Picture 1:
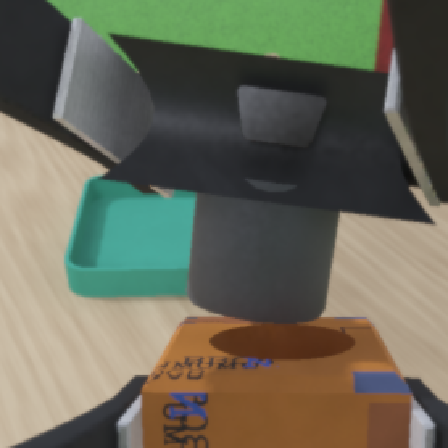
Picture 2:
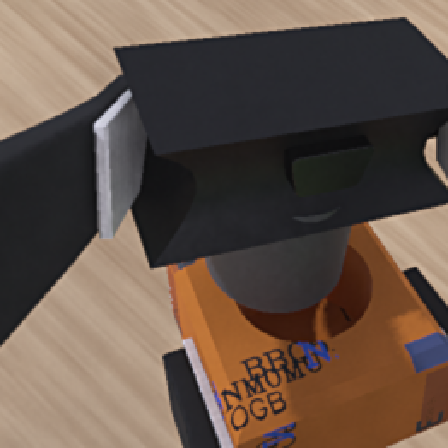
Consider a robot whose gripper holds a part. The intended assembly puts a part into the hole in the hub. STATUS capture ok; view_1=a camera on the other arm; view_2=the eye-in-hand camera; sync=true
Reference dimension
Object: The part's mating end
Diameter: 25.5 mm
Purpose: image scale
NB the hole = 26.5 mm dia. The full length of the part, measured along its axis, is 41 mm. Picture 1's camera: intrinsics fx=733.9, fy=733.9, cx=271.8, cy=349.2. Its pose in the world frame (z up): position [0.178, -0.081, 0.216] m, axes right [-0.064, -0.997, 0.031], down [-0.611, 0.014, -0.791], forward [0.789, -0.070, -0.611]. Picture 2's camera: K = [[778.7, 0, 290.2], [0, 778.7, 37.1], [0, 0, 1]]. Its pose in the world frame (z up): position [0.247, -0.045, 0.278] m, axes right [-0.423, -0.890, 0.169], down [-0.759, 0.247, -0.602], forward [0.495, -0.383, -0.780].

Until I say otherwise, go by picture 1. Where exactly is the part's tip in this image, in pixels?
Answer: (255, 305)

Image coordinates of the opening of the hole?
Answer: (282, 340)

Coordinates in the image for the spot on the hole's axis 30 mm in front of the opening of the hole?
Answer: (283, 170)

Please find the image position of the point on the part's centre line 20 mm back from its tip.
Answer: (269, 194)

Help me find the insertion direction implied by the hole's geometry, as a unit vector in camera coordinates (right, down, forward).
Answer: [0.00, 0.96, 0.26]

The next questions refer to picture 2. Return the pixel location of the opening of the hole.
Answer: (302, 282)

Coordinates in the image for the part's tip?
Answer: (273, 259)

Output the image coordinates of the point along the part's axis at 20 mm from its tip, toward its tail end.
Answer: (285, 177)

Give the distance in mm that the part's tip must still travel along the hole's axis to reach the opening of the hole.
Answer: 6.0 mm

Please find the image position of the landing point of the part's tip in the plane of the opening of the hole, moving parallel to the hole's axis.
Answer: (273, 281)

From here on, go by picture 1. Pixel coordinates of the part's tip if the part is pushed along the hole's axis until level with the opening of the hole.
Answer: (255, 337)

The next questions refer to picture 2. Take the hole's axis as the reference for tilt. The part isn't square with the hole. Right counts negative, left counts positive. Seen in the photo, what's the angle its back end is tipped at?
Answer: -7°

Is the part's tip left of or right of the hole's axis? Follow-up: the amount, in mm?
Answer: 5.4 mm left

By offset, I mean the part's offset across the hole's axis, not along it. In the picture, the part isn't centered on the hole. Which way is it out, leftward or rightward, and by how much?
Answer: Leftward, 5.4 mm

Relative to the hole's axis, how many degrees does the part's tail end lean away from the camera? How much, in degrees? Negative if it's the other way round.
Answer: 1

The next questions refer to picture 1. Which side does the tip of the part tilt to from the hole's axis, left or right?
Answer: left

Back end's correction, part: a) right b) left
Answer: b

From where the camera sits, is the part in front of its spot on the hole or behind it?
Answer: behind

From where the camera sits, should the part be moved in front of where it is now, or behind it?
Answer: in front

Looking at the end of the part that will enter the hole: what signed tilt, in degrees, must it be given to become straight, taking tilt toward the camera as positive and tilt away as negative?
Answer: 2°

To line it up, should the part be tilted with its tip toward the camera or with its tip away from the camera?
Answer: Tilt it 2° with its tip toward the camera.
